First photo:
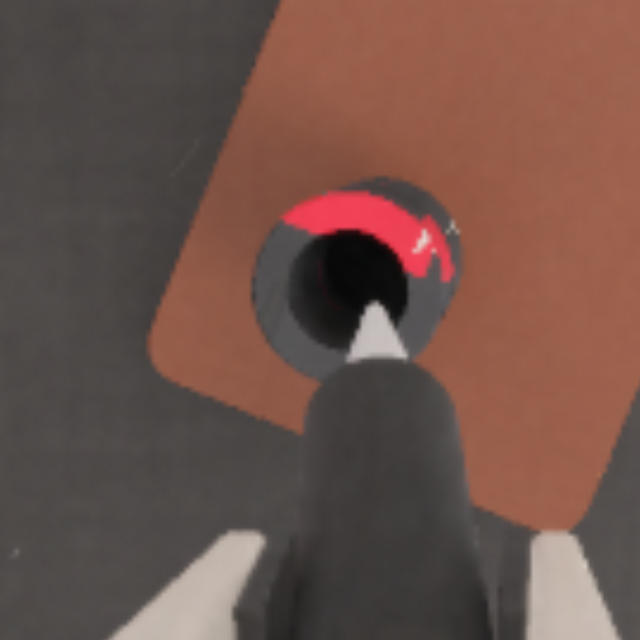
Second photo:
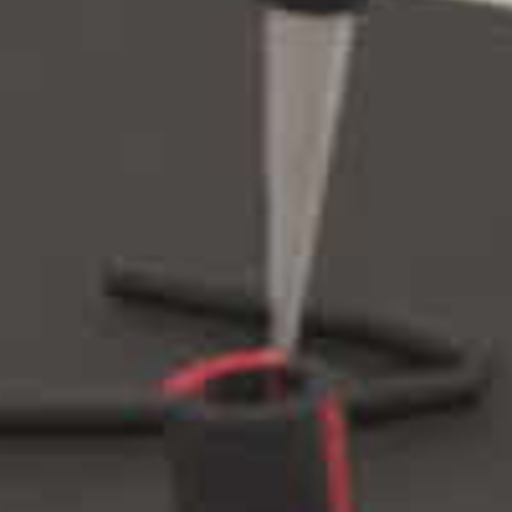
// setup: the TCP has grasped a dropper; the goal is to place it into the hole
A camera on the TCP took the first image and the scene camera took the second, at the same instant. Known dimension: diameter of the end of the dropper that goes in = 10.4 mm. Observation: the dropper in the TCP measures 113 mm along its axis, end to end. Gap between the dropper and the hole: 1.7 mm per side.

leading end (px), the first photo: (375, 312)
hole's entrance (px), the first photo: (347, 290)
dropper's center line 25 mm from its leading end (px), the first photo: (377, 372)
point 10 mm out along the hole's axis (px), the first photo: (339, 297)
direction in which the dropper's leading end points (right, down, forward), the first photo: [-0.09, -0.24, 0.97]
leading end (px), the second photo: (282, 353)
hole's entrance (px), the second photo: (252, 385)
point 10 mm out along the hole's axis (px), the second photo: (244, 306)
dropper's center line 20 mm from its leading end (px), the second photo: (295, 196)
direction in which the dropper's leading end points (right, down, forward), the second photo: [-0.07, 0.93, 0.37]
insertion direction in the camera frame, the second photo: [0.10, 0.94, 0.33]
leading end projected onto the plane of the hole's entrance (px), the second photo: (285, 379)
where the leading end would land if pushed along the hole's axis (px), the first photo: (377, 310)
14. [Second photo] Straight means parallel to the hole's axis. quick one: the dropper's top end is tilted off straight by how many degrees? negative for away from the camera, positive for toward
+3°
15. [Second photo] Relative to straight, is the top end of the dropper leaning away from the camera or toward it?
It leans 3 degrees toward the camera.
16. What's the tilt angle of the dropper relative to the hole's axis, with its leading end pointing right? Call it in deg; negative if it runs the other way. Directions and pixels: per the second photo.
-10
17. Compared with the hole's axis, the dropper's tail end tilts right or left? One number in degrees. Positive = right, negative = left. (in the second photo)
10
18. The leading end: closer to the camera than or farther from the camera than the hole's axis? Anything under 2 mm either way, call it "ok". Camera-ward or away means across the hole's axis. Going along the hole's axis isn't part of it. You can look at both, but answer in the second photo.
ok
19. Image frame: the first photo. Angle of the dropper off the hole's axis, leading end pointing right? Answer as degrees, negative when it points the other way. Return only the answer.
-5
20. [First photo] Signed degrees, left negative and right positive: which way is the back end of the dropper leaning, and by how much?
+5°
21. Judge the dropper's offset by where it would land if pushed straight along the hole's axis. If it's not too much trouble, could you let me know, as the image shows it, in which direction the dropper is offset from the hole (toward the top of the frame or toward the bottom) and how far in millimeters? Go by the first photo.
Toward the bottom of the frame, 2 mm
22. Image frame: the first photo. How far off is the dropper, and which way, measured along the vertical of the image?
2 mm toward the bottom
